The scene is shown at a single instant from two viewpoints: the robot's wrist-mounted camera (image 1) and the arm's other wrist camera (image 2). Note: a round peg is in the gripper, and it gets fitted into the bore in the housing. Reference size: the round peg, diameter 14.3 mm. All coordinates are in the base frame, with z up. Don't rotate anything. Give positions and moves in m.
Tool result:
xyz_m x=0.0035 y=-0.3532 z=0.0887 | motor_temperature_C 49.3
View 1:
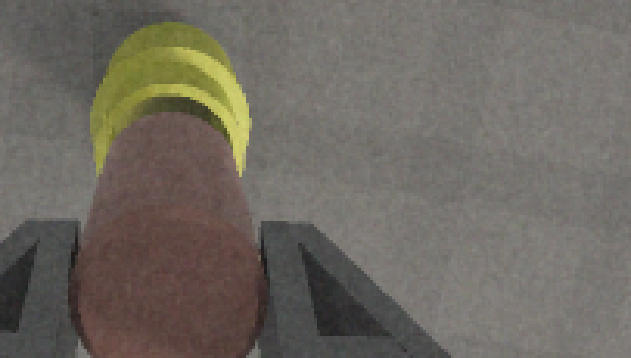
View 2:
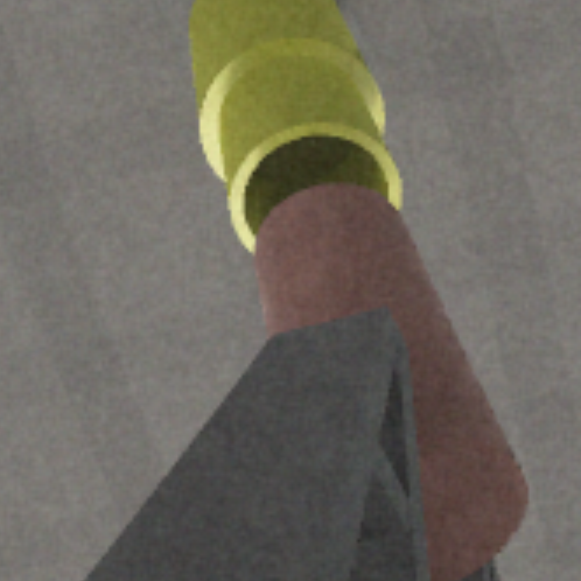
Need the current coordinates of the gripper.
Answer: x=0.0035 y=-0.3532 z=0.0887
